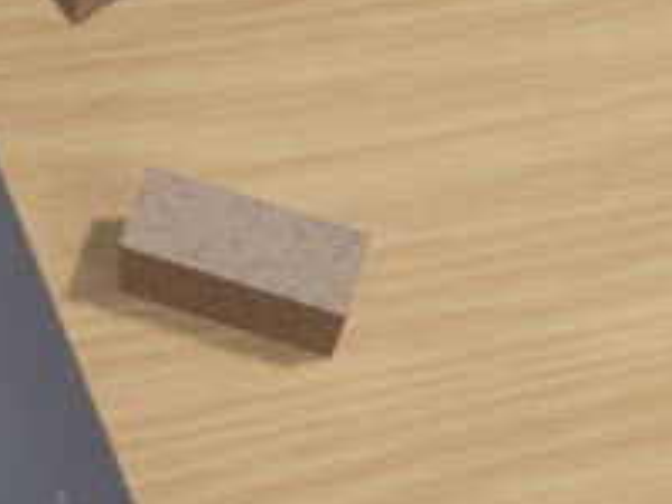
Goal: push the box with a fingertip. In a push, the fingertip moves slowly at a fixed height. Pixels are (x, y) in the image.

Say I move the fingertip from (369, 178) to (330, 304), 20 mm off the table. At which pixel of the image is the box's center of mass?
(241, 263)

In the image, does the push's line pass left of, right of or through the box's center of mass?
Right of it

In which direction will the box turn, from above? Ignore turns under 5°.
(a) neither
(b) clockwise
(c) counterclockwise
b
